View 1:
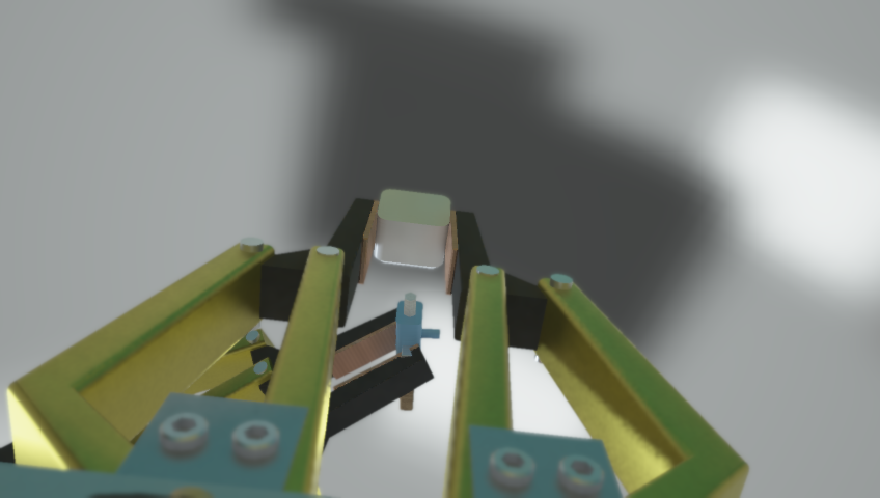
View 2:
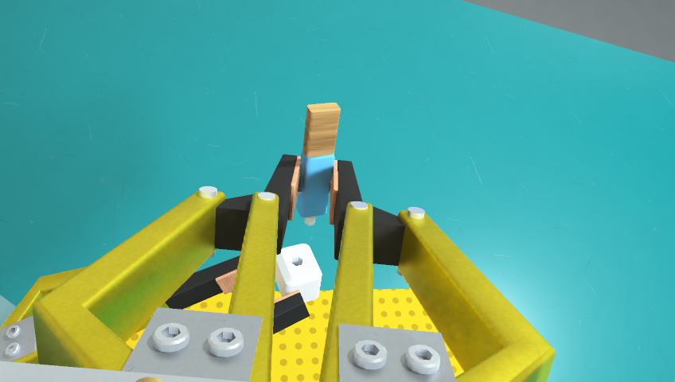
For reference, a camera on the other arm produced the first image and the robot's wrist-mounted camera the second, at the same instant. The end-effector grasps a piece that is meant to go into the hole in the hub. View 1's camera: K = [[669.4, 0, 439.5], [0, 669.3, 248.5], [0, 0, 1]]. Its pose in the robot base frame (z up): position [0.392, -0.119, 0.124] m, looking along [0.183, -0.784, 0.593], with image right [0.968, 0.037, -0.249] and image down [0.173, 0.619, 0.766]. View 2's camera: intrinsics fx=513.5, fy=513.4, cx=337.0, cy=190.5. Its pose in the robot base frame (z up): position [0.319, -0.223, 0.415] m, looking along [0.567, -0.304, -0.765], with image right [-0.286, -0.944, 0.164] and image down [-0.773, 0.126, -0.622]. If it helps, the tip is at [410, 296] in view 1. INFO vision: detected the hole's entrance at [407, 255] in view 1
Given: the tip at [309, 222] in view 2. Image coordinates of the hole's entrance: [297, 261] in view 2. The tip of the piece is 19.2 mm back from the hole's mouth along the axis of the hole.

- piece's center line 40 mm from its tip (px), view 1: [407, 381]
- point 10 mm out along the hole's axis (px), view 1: [404, 282]
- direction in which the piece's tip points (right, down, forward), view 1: [0.05, -0.77, -0.63]
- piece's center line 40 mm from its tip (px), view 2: [320, 132]
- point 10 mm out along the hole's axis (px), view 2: [298, 245]
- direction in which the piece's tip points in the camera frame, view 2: [-0.12, 0.77, 0.63]
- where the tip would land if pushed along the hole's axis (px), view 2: [306, 254]
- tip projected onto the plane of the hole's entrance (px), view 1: [416, 246]

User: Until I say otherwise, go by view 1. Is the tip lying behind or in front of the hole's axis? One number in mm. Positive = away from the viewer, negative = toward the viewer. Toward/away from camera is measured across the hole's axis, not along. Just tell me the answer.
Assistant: 4.6

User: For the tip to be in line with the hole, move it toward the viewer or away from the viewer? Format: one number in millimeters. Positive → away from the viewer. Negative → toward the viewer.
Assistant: -4.6

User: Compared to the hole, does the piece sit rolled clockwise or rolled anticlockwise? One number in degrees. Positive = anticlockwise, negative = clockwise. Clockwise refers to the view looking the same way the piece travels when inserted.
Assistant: -1.1

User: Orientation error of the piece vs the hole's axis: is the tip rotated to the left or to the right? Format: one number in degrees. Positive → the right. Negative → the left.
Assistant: -4.0

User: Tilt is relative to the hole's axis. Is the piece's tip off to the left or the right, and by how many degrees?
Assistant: The left, 4.0°

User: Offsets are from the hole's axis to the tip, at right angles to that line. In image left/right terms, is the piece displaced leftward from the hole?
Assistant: No

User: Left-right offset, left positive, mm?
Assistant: -2.2 mm

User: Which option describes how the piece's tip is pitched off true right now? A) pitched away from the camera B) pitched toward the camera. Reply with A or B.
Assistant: B

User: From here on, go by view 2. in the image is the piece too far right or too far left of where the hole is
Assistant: too far right

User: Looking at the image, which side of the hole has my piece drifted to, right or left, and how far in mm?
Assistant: Right, 3.3 mm
